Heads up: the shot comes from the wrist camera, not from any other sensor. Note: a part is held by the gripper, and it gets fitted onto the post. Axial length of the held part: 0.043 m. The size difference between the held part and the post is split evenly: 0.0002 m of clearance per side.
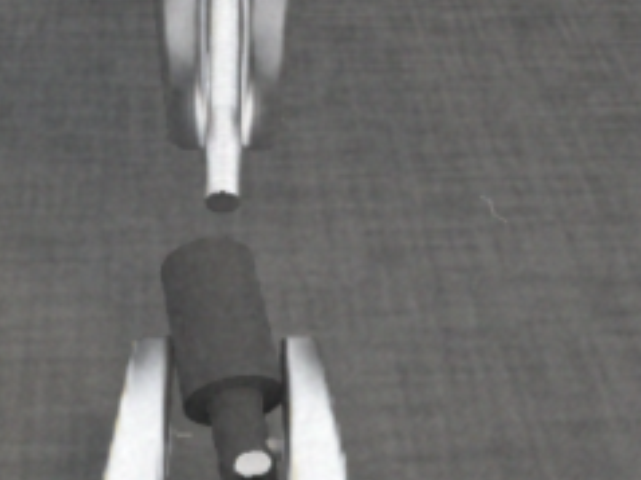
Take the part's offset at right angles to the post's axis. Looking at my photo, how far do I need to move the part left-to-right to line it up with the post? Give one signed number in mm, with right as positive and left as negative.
+2.0 mm

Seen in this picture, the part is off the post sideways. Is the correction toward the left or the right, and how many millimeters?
Toward the right, 2.0 mm

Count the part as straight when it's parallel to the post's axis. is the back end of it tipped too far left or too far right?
right

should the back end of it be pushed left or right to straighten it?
left

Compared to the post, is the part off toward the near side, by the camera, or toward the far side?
Toward the far side, 1.3 mm.
